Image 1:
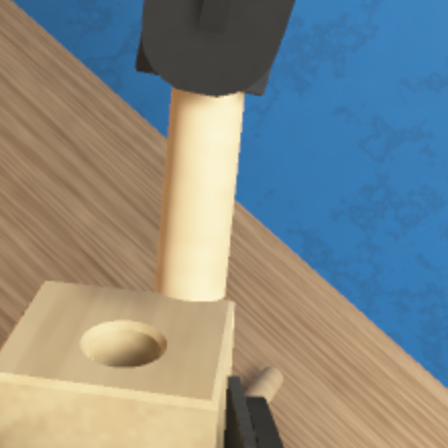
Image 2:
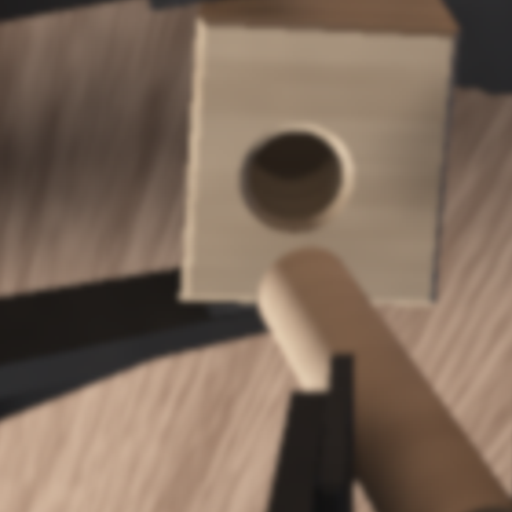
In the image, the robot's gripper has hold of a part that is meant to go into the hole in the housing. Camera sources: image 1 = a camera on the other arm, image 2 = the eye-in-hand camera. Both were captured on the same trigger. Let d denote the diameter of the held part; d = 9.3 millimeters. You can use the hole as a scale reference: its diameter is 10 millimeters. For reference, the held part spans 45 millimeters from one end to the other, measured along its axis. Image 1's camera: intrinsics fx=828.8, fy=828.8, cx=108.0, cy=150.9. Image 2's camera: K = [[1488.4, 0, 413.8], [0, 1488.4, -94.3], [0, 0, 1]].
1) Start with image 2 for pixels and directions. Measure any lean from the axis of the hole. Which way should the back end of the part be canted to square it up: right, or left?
It should be canted left.
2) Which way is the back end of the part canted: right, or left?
It's canted right.
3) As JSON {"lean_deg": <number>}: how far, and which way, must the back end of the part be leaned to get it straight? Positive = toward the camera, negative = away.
{"lean_deg": 4.3}
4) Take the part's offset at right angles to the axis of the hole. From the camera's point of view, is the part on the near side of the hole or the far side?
The far side.
